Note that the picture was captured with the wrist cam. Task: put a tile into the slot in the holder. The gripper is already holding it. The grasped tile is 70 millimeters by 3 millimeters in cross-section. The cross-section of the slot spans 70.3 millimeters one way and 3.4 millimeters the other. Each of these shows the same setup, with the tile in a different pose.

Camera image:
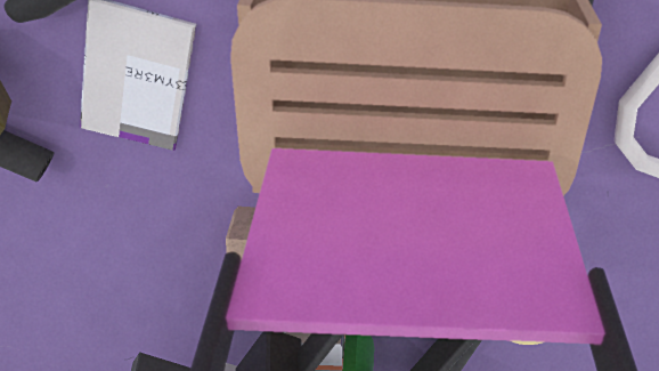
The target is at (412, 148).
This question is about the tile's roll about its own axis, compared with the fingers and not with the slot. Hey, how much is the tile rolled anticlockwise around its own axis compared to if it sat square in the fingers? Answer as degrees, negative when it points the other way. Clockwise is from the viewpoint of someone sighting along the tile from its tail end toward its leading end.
0
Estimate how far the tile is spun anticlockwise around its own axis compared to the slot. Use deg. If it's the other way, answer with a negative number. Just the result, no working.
0
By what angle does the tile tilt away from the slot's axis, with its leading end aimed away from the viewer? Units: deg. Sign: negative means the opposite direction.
0
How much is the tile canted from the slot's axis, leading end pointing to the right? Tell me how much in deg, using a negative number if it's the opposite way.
0
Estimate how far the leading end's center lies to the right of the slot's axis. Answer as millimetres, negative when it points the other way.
0.0
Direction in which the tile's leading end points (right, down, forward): [0.00, -0.55, 0.83]
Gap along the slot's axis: 4.3 mm

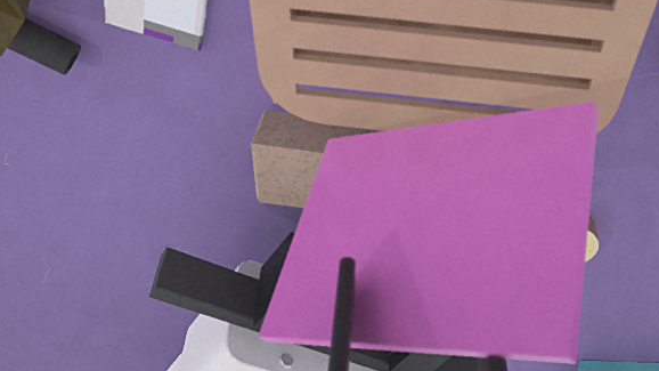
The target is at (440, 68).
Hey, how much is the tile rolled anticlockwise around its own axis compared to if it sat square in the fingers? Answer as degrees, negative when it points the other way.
+34
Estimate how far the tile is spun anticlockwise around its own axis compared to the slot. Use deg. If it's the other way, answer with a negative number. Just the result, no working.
+32
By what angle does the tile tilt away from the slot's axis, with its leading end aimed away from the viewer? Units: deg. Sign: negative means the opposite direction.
-12
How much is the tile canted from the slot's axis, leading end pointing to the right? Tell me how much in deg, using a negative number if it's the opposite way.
+7
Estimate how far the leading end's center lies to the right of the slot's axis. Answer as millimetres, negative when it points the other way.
+3.0
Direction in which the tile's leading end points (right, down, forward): [0.23, -0.80, 0.56]
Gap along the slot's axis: 9.7 mm

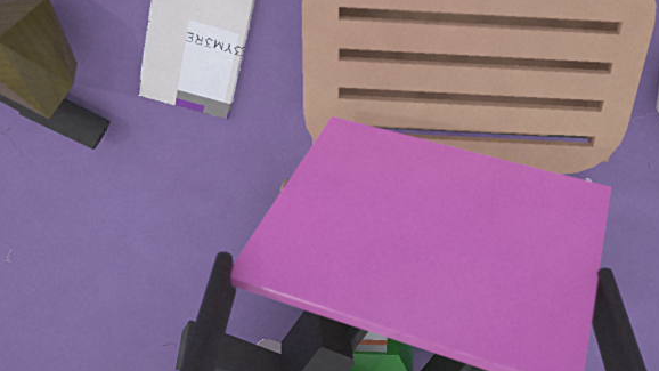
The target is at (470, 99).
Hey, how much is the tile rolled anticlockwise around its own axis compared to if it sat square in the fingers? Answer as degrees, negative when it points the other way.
+2
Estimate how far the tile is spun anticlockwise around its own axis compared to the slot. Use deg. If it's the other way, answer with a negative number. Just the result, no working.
0
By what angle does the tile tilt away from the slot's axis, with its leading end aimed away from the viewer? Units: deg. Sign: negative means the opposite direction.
-6
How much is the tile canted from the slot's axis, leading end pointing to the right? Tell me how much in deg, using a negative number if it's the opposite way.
+21
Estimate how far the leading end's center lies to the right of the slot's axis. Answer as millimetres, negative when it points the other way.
-4.0
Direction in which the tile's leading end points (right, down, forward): [0.33, -0.60, 0.73]
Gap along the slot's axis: 18.6 mm
